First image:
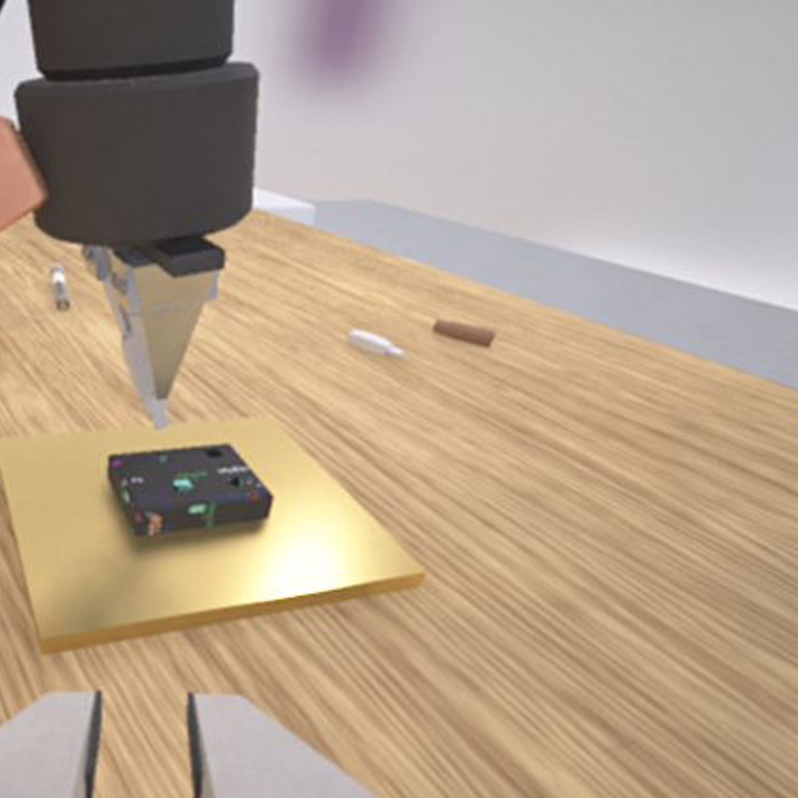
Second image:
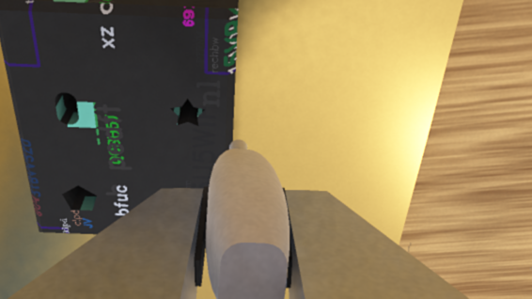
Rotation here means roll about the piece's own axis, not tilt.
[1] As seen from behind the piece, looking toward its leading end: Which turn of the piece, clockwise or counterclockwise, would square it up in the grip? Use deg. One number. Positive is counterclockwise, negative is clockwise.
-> 3

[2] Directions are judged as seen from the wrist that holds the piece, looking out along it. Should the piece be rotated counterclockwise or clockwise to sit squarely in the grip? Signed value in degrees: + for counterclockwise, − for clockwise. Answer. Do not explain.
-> 3

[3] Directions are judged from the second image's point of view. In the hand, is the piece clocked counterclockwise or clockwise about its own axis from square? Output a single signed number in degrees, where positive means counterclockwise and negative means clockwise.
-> -3
